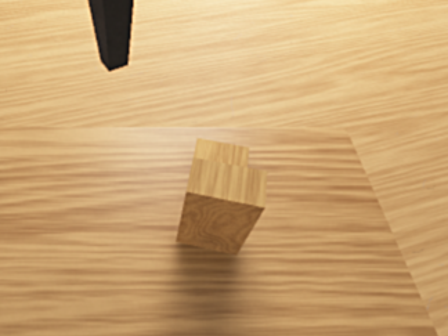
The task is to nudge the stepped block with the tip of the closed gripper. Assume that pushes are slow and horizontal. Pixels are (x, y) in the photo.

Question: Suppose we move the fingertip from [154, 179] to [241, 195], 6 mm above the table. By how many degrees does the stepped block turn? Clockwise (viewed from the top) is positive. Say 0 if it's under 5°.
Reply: 59
